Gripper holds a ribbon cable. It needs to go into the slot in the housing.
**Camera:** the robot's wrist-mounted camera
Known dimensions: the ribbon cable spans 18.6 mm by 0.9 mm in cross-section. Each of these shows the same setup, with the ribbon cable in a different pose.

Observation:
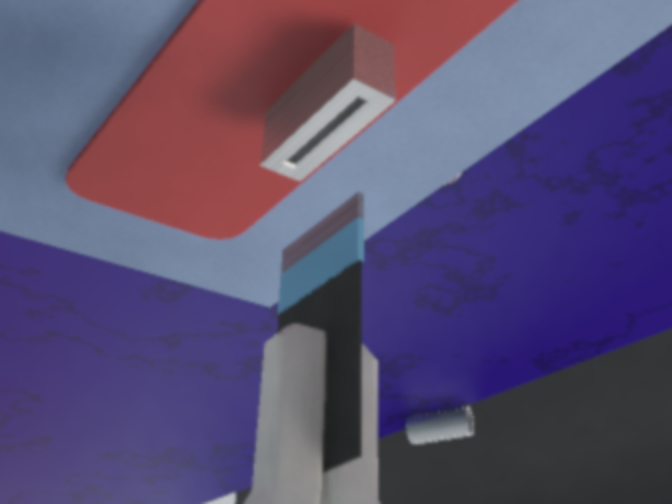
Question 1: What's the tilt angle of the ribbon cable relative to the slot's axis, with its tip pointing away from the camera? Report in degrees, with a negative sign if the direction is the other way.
0

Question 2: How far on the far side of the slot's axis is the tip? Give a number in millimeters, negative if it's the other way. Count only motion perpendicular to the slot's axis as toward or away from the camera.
0.0
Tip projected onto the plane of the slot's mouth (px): (324, 134)
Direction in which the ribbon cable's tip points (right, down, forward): [-0.05, -0.78, 0.62]

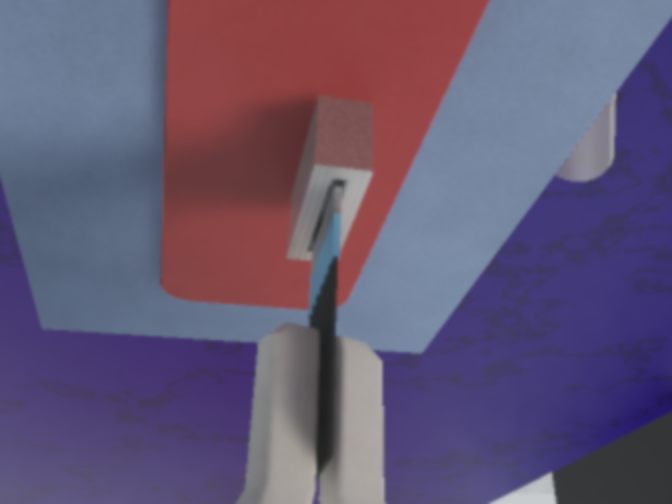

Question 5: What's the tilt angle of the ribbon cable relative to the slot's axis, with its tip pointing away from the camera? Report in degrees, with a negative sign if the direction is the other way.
0

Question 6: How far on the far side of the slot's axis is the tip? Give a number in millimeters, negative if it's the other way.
+0.4
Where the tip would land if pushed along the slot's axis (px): (325, 220)
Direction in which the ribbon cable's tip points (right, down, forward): [-0.04, -0.80, 0.60]

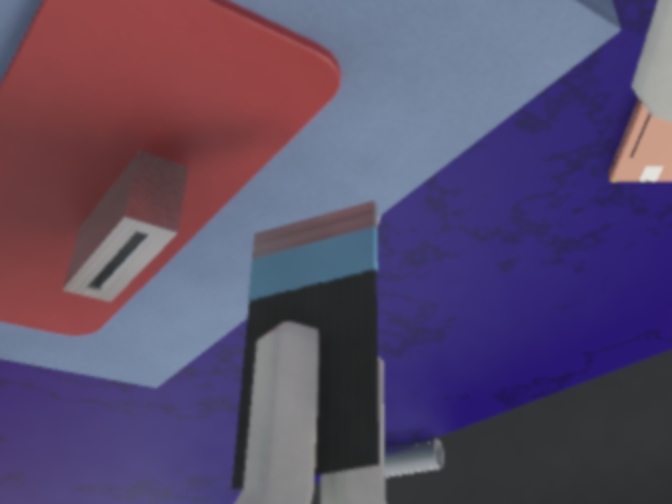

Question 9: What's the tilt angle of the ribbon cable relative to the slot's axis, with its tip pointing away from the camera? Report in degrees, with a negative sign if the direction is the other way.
-2

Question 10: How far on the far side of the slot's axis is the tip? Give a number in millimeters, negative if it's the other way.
-18.2
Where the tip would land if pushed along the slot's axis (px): (314, 217)
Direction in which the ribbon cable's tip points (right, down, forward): [-0.06, -0.80, 0.60]

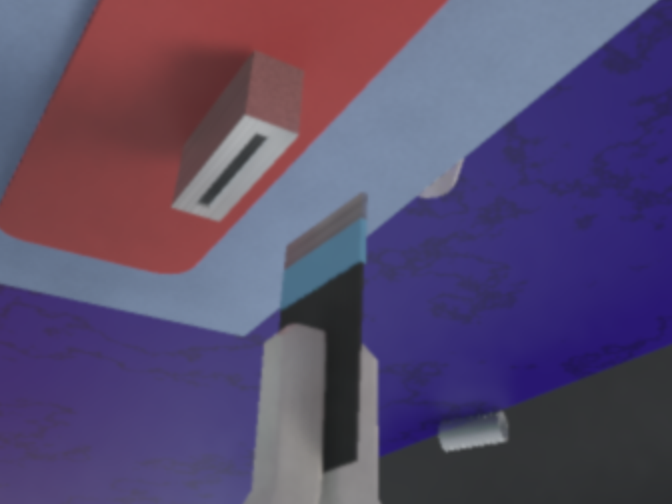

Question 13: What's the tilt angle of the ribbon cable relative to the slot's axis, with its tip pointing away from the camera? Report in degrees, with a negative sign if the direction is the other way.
-1

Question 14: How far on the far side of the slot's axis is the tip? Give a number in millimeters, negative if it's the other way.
+1.7
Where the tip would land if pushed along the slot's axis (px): (326, 187)
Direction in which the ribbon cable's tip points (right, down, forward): [-0.02, -0.80, 0.60]

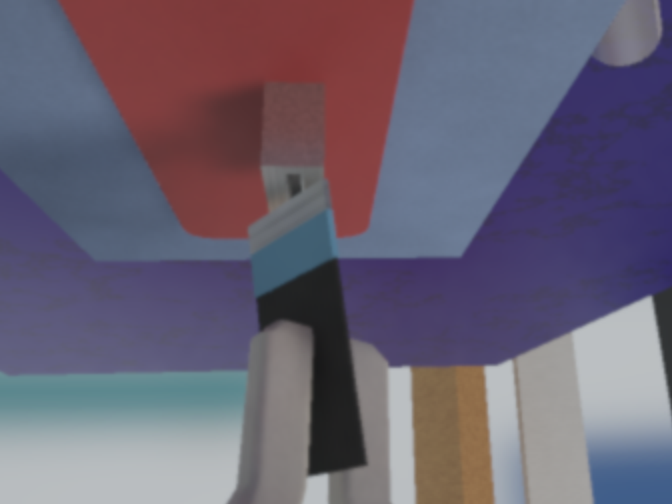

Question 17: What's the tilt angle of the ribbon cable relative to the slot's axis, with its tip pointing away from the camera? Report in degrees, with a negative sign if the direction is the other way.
0

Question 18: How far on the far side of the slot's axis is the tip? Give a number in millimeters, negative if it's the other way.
-1.3
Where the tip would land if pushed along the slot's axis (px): (285, 198)
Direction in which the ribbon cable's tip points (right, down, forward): [-0.18, -0.91, 0.38]

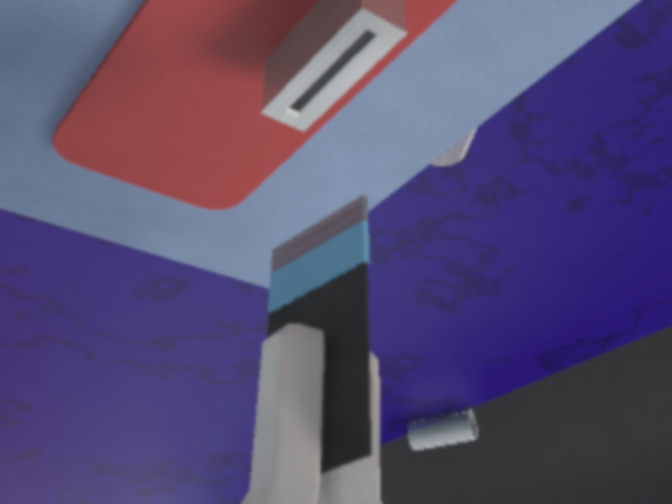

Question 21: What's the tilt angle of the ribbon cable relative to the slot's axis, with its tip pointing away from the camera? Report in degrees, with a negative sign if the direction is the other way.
0

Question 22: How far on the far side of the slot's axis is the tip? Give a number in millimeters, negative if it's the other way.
+12.1
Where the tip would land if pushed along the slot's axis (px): (320, 129)
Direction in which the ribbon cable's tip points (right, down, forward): [-0.07, -0.77, 0.64]

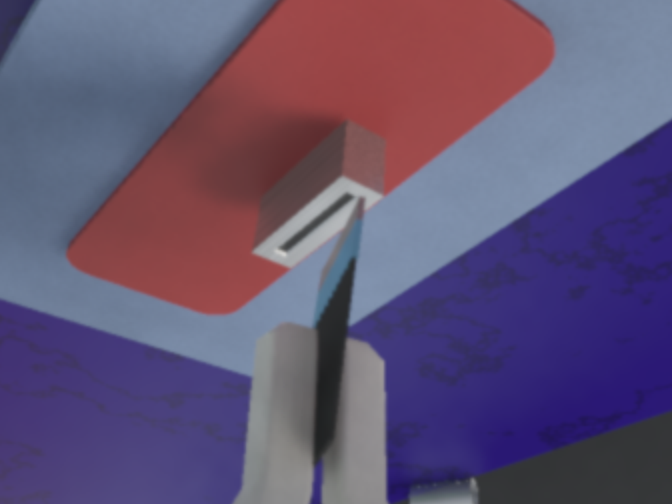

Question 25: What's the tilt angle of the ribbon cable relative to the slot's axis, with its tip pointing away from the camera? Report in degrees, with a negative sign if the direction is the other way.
+4

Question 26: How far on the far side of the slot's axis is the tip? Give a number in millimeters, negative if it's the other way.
-7.5
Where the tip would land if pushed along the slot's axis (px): (345, 198)
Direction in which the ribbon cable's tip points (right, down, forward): [0.03, -0.69, 0.72]

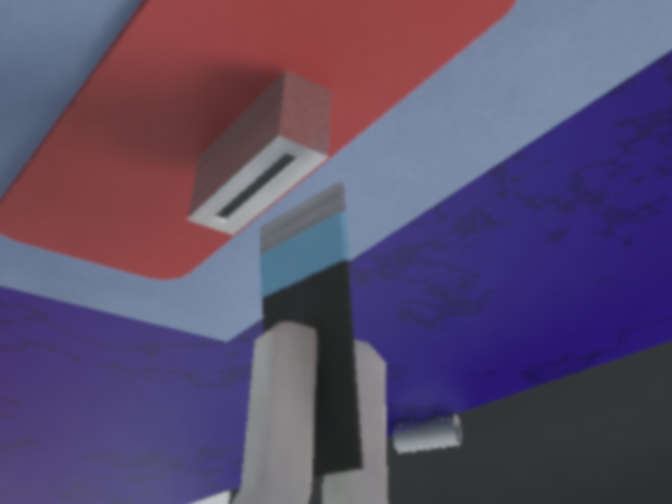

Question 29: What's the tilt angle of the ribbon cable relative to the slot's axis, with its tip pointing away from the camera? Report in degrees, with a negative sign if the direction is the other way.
-11

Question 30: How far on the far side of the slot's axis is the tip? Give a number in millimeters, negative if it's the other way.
-3.1
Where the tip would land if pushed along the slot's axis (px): (301, 181)
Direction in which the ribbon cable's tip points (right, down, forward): [-0.11, -0.90, 0.43]
